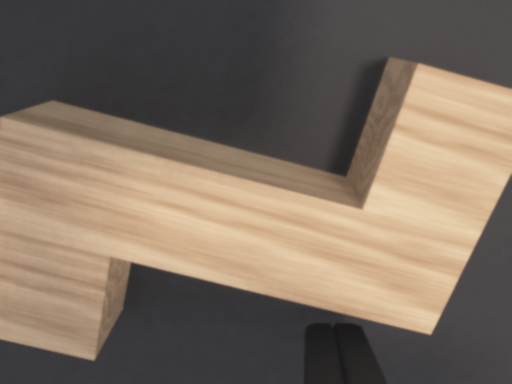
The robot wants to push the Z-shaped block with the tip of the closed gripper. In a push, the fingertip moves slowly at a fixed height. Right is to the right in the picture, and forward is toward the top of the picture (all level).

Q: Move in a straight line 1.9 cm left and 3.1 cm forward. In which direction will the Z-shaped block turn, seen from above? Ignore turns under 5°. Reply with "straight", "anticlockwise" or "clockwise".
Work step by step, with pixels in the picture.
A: The push goes from (332, 335) to (228, 178).
In the picture, it goes mostly up.
The center of mass is at (236, 214). Projected to the push's height, it's at (237, 210).
The push's line passes right of the center of mass.
Pushing up, right of the center of mass, turns it counterclockwise.
Answer: anticlockwise

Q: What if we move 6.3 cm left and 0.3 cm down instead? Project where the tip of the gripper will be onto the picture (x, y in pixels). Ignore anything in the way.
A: (16, 316)
